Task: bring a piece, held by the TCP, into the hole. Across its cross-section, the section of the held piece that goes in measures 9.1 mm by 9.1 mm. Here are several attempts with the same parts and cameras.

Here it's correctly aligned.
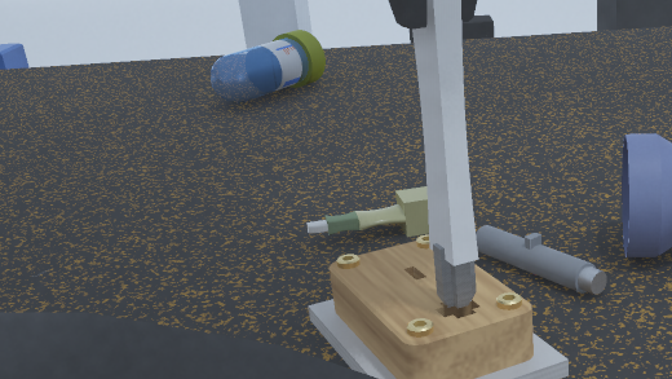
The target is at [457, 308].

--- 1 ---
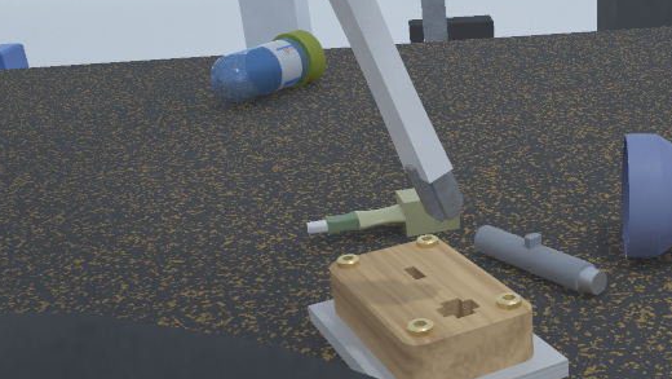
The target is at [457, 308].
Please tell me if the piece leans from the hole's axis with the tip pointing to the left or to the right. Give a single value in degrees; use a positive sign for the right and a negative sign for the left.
+17.5

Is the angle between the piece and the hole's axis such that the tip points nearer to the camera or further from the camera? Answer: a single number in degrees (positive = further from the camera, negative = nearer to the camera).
+9.0

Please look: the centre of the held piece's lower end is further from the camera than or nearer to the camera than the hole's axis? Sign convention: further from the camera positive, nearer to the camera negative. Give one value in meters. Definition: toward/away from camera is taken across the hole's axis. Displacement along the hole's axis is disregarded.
+0.0052

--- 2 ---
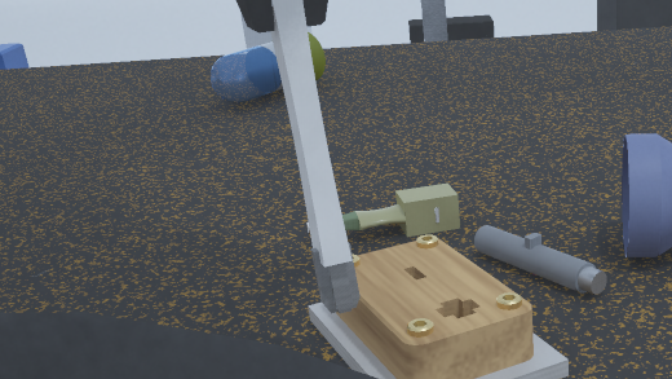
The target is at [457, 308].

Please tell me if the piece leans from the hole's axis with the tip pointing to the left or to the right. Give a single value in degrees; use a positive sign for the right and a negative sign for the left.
+3.4

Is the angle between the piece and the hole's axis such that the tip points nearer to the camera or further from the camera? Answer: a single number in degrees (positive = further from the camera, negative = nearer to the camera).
-8.3

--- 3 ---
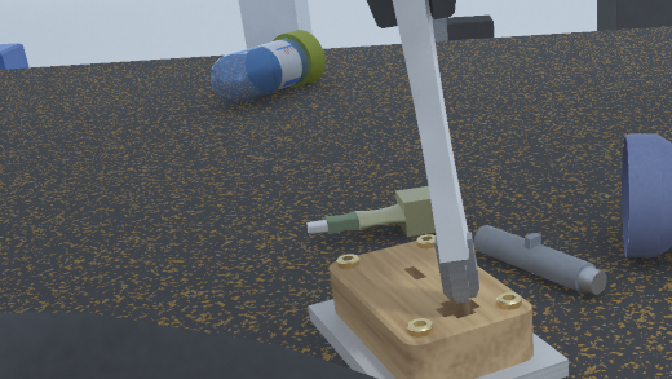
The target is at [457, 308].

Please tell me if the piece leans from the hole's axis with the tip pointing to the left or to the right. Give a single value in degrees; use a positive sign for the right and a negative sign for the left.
+5.0

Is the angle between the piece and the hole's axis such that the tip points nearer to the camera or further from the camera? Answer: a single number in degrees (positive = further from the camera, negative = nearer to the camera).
+2.7

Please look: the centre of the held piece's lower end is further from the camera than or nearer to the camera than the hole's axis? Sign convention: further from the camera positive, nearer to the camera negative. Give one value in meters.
-0.0007
